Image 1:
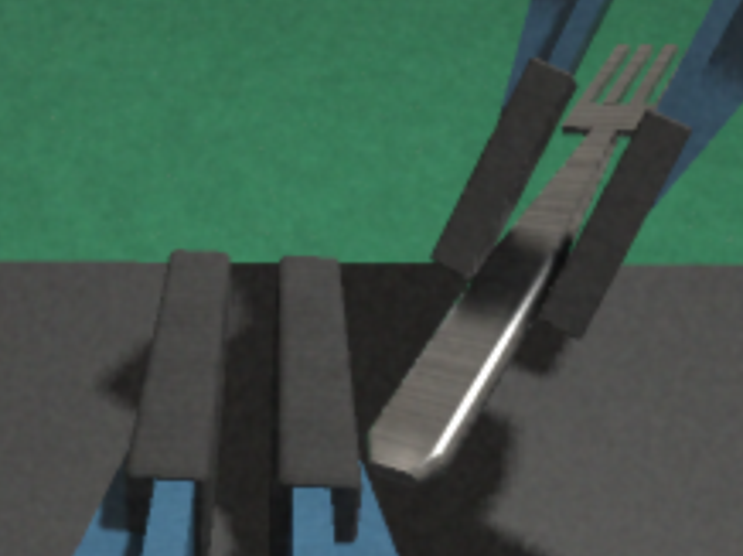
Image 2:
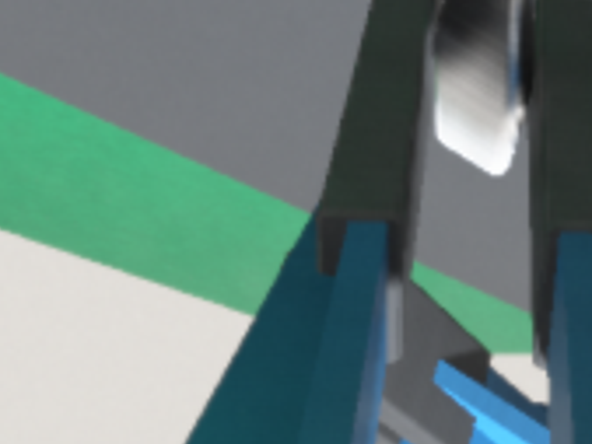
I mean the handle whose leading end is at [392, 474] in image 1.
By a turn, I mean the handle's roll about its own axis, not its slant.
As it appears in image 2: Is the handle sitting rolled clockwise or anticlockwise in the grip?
clockwise
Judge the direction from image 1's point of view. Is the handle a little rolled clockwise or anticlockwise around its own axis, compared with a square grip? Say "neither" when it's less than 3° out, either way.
anticlockwise
